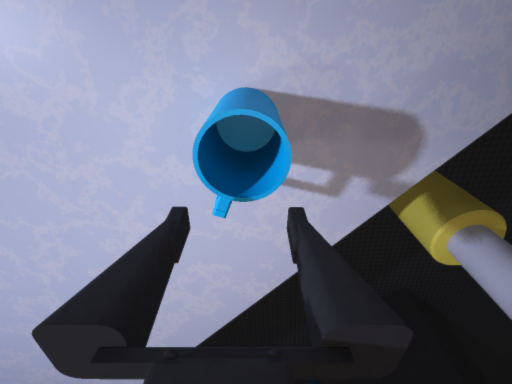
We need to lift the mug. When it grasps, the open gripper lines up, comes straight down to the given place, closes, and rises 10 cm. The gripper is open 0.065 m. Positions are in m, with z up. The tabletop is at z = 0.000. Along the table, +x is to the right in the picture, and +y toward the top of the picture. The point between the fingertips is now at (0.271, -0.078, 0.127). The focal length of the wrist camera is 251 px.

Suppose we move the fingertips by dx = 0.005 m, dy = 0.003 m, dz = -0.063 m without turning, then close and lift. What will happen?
It's held firmly, and lifts cleanly.

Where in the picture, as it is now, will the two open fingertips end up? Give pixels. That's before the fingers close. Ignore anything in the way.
(211, 172) and (285, 173)

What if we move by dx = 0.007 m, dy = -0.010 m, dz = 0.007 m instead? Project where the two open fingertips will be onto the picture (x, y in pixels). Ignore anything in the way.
(199, 236) and (297, 237)

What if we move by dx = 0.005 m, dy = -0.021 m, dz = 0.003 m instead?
(198, 245) and (292, 246)

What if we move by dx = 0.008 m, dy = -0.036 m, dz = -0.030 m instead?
(213, 232) and (290, 232)

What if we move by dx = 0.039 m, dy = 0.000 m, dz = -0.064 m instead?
(249, 175) and (322, 176)

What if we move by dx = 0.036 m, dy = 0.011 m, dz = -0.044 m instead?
(245, 174) and (326, 175)

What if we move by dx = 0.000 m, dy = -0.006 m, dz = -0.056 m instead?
(204, 185) and (279, 186)

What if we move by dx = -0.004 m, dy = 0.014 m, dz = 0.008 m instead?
(176, 206) and (283, 207)

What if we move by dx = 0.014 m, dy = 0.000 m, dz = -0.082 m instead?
(223, 167) and (292, 167)
